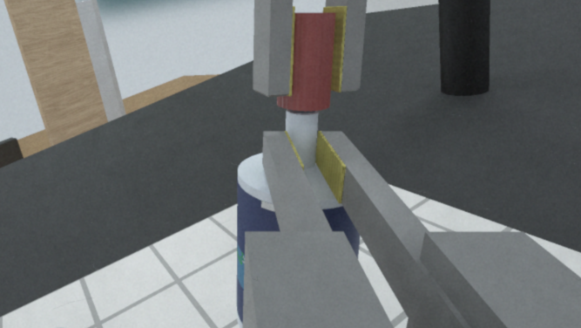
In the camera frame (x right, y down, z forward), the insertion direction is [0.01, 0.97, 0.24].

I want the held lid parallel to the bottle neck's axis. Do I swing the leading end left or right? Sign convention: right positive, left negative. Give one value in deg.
0.0
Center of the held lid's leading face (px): (303, 104)
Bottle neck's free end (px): (302, 110)
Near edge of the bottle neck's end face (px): (301, 114)
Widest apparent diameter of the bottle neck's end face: 32 px
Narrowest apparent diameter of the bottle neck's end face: 7 px
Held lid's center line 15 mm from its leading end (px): (305, 60)
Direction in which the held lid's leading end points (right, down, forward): [0.01, 0.97, 0.24]
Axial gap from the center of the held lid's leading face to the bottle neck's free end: 2.0 mm
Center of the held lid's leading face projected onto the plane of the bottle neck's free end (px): (302, 110)
